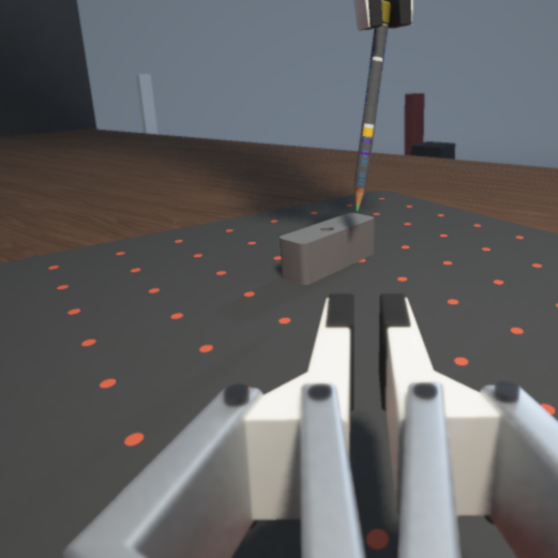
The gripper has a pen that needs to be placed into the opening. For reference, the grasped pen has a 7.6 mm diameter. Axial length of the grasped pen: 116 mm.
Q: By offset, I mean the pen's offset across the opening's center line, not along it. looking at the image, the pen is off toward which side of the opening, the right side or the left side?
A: the right side
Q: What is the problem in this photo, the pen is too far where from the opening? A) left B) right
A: B
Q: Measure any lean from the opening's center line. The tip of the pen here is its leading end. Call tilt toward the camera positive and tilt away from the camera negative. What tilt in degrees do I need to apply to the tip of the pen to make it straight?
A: -4°
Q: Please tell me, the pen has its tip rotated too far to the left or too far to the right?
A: Too far to the left.
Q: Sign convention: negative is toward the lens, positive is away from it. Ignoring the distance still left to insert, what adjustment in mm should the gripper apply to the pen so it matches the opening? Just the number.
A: 14.3
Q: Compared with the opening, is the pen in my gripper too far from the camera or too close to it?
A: It's too close to the camera.
